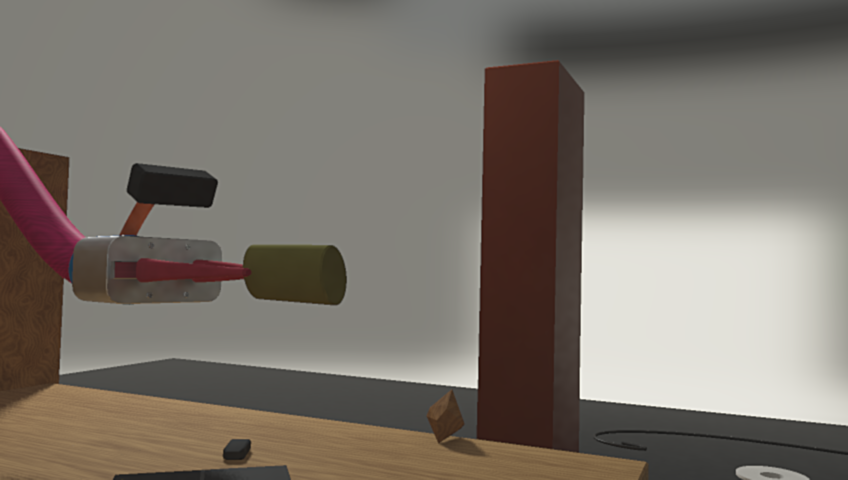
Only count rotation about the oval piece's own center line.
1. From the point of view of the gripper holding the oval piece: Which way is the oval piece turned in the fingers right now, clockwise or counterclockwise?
Clockwise
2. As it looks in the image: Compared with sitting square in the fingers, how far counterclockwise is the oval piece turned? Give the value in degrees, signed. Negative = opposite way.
13
